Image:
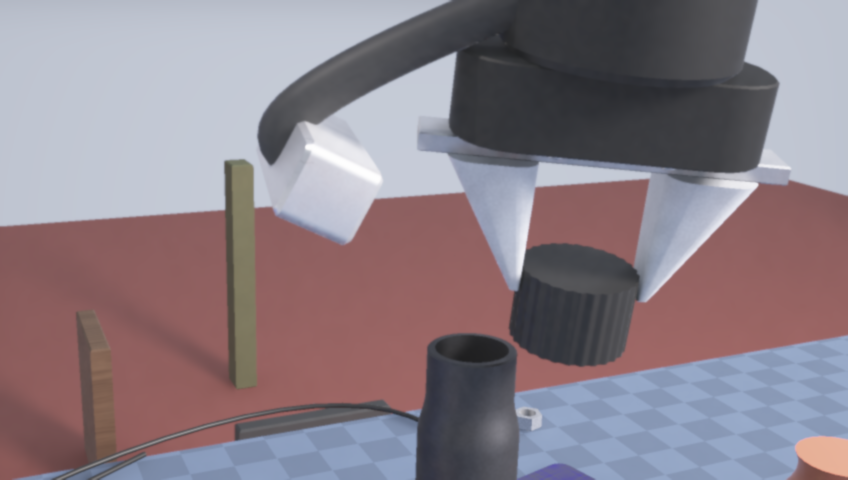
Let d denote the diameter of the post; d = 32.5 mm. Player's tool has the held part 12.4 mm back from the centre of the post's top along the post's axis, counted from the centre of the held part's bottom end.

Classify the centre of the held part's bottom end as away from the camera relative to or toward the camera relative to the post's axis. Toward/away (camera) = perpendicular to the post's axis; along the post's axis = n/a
toward
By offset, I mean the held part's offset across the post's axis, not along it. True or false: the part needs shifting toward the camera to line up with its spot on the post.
False
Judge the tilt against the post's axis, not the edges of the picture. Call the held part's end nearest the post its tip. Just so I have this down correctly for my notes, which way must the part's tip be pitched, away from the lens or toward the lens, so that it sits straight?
Toward
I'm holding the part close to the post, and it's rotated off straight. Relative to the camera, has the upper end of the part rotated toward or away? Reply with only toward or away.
toward
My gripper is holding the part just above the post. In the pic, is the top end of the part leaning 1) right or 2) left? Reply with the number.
1
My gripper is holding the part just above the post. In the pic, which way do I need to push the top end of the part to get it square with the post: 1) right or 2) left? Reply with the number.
2
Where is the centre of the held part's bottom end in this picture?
(566, 336)
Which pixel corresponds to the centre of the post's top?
(472, 348)
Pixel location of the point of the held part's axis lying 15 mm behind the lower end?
(573, 297)
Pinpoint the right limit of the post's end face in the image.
(515, 351)
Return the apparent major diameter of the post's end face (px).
87 px
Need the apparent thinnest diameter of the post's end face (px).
32 px
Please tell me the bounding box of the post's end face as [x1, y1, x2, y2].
[428, 332, 515, 365]
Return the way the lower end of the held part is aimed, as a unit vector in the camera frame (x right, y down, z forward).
[-0.10, 0.91, 0.39]
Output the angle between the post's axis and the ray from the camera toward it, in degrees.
68.3°
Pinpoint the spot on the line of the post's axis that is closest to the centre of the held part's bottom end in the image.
(473, 315)
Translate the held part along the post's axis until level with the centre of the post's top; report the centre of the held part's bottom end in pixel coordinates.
(564, 370)
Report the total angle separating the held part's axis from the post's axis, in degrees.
8.6°
